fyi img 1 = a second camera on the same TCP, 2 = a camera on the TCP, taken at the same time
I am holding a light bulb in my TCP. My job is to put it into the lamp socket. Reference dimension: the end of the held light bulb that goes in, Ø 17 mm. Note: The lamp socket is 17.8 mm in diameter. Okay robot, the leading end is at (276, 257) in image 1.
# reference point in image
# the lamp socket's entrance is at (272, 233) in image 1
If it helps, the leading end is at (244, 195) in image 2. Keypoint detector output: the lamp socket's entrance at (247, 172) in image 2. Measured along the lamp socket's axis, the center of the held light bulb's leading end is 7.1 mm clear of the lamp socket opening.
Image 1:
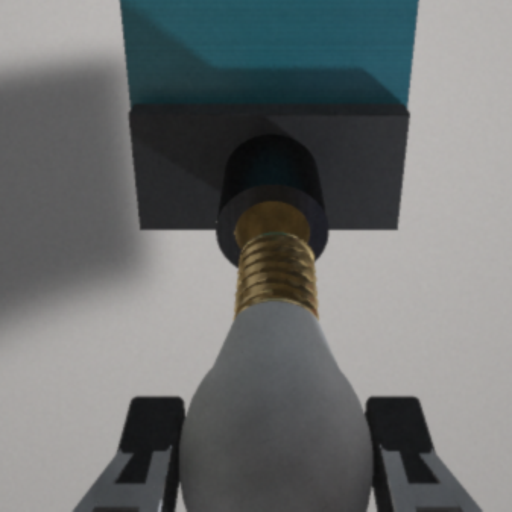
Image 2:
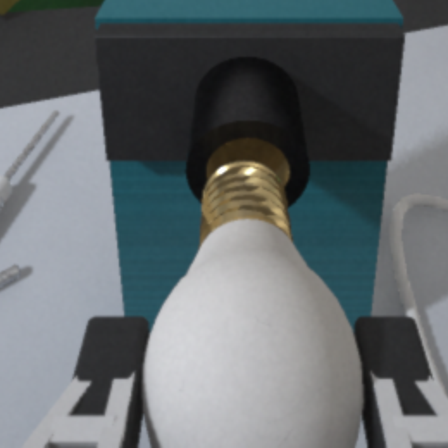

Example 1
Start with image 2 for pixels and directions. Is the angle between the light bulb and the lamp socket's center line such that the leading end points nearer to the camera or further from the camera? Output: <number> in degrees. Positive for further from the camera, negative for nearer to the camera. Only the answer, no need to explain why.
8
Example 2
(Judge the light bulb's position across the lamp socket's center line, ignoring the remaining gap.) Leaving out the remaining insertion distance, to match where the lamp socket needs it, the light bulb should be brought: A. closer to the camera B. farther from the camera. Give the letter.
B
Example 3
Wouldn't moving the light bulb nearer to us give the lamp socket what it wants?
No
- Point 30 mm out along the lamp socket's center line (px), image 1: (274, 348)
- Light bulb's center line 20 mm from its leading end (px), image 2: (247, 277)
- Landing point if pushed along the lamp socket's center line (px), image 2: (243, 169)
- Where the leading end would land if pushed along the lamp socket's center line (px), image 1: (276, 235)
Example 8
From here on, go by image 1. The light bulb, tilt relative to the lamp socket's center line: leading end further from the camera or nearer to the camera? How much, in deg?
8° nearer
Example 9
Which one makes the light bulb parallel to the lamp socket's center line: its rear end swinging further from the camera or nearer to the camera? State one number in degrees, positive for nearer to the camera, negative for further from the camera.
8
